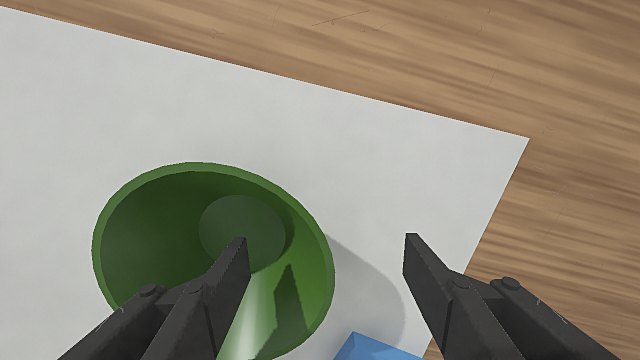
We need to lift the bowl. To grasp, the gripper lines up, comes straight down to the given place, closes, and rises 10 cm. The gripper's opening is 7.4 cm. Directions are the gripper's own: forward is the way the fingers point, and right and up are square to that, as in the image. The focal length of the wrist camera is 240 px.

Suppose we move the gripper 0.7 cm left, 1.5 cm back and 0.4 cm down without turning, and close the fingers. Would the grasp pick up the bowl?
No

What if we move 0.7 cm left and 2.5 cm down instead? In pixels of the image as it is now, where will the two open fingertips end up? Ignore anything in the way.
[241, 299] and [386, 297]

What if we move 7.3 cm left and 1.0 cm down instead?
[105, 278] and [254, 275]
